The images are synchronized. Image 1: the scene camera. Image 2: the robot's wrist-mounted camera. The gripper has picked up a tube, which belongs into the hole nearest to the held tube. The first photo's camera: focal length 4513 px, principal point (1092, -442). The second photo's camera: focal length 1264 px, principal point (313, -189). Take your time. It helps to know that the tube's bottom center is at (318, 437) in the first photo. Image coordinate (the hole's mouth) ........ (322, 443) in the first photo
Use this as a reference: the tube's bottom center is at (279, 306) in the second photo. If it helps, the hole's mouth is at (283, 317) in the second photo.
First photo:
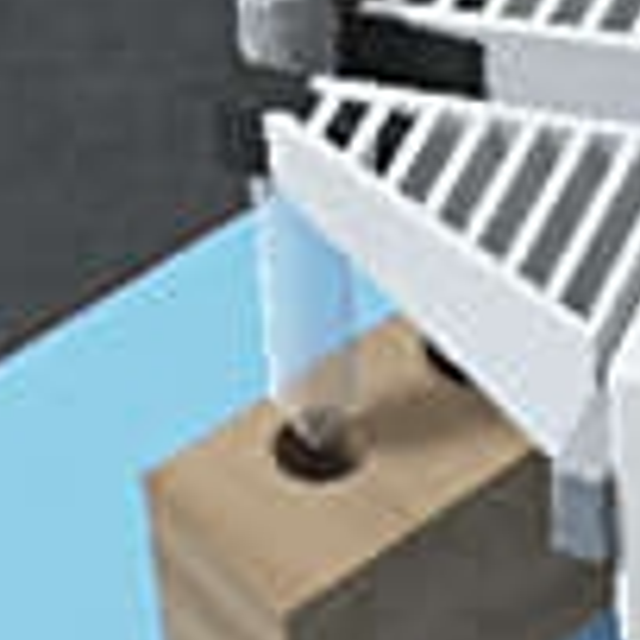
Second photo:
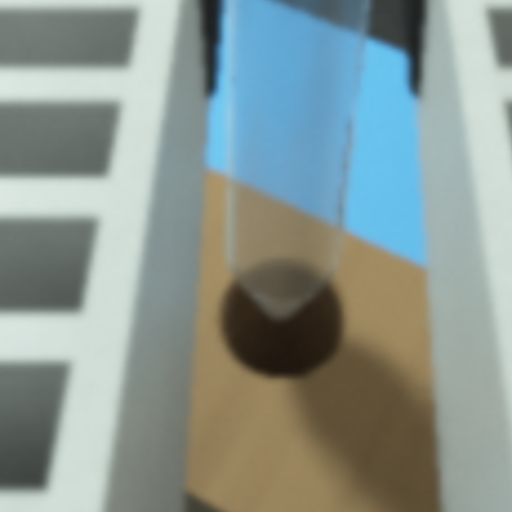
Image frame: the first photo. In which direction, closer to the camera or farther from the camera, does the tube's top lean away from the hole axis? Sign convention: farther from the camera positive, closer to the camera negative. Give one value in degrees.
+3

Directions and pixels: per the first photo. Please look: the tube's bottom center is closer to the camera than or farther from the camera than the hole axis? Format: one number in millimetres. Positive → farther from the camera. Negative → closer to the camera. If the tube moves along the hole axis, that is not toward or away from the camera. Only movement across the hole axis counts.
0

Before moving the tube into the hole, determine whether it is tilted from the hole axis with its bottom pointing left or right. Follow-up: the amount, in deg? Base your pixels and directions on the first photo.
Left, 1°

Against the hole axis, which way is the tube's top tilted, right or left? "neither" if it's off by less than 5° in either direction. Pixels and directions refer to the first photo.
neither
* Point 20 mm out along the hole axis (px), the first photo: (312, 334)
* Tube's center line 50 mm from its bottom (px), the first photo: (296, 137)
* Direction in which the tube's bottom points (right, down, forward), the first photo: [-0.05, 0.81, 0.58]
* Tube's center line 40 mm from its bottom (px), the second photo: (298, 12)
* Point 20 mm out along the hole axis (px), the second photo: (280, 190)
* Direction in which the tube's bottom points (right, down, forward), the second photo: [-0.05, 0.80, 0.60]
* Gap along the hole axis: 1 mm
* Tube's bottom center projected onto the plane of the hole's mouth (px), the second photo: (279, 314)
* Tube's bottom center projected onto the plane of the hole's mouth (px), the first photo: (319, 444)
